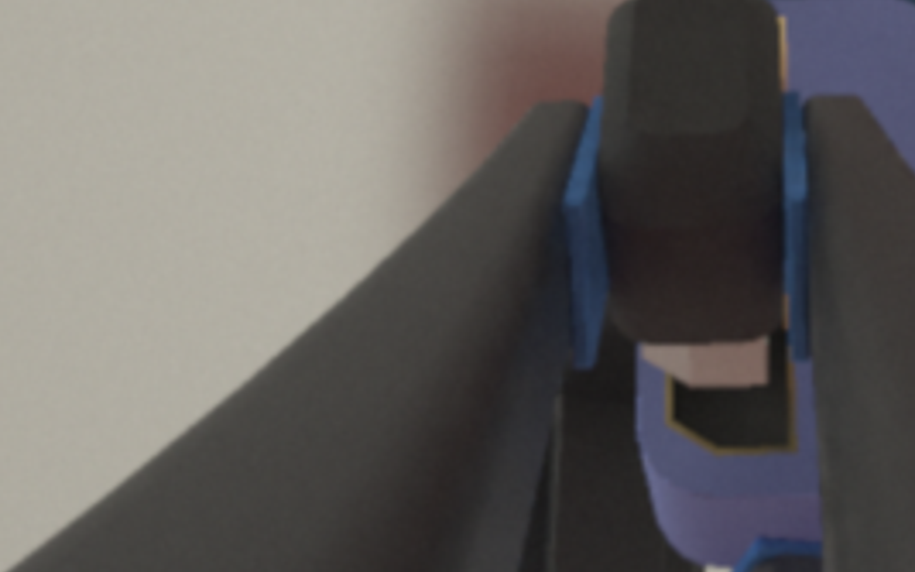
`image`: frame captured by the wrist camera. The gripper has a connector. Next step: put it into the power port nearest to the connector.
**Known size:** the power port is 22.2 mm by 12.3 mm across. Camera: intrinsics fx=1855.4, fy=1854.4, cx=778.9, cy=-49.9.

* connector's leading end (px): (705, 293)
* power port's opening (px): (730, 350)
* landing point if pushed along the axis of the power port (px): (713, 346)
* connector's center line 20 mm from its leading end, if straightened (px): (690, 192)
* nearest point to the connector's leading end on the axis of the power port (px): (723, 297)

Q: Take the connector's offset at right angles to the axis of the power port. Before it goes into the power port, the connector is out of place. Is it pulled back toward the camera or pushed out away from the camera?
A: Pushed out

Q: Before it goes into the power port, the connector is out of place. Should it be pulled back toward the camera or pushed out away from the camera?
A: Pulled back

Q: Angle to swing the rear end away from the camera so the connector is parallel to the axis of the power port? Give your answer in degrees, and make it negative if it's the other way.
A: -8

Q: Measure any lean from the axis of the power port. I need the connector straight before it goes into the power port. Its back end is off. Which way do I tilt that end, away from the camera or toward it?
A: Toward the camera.

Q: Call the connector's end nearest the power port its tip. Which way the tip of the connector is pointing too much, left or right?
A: It points too much to the left.

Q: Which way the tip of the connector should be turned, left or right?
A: It should be turned to the right.
